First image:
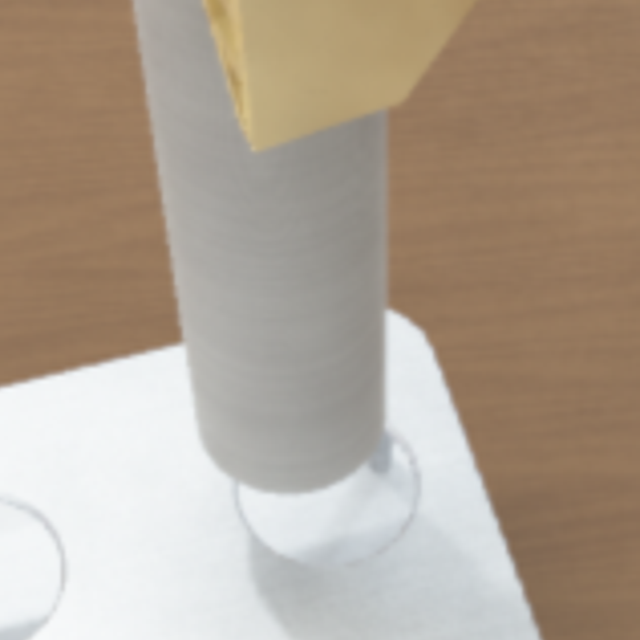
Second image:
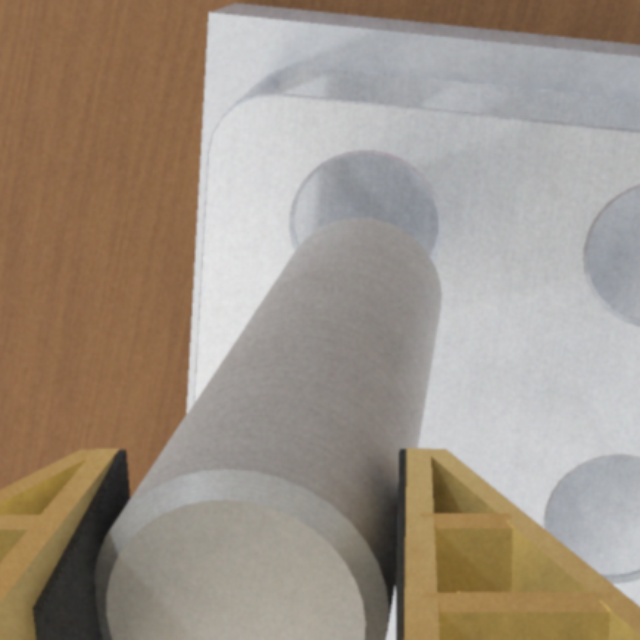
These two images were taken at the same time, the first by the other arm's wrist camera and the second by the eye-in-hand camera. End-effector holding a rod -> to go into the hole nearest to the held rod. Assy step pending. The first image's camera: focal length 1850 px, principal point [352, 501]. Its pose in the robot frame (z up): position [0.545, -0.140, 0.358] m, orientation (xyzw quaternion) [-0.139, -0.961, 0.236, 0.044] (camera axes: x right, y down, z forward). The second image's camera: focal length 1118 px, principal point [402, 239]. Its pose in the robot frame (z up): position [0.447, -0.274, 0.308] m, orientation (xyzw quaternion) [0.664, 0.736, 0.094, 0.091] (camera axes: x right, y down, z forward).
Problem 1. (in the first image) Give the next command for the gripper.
Tilt the rod's rear end 4° nearer to the camera, pivoting on its tip. Shift the rod 6 mm to the right and 3 mm further from the camera. Then slide it straight in.
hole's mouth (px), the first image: [326, 482]
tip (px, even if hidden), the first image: [291, 421]
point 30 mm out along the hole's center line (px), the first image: [328, 385]
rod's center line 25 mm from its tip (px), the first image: [284, 319]
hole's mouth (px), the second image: [366, 226]
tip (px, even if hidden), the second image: [363, 292]
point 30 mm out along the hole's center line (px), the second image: [359, 269]
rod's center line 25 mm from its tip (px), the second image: [344, 340]
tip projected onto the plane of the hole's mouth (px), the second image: [368, 255]
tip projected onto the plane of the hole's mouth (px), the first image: [292, 496]
